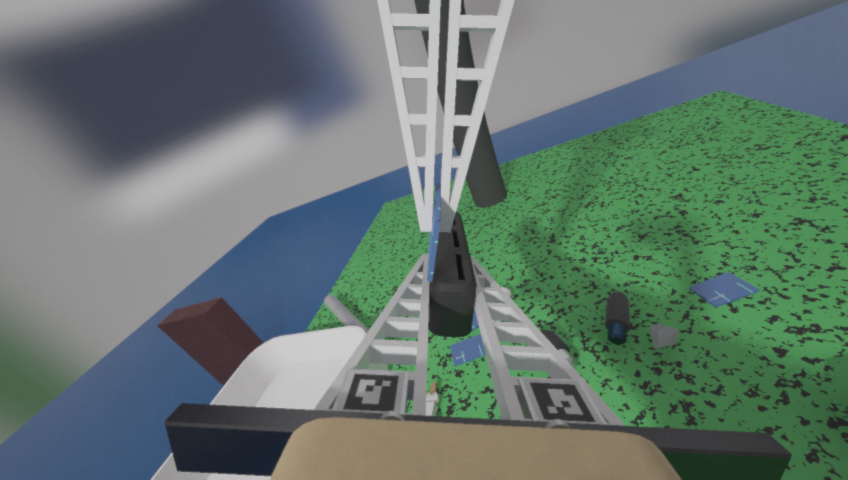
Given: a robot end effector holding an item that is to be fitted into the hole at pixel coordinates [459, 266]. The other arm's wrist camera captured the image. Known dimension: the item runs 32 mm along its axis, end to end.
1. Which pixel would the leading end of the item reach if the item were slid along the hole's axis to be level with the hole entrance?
(430, 268)
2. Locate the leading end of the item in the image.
(430, 260)
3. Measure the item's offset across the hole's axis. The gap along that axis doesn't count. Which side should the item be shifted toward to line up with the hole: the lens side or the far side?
the far side
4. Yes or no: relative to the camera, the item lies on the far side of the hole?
No
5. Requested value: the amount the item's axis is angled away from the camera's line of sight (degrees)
45°
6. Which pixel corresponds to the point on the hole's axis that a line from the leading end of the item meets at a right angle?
(460, 258)
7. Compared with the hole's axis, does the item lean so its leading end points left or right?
left
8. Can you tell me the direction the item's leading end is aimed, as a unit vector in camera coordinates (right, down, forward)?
[-0.08, 0.75, 0.66]
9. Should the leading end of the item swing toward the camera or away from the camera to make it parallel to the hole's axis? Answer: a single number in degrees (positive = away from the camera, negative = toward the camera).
-17
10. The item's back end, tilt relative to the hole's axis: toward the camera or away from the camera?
toward
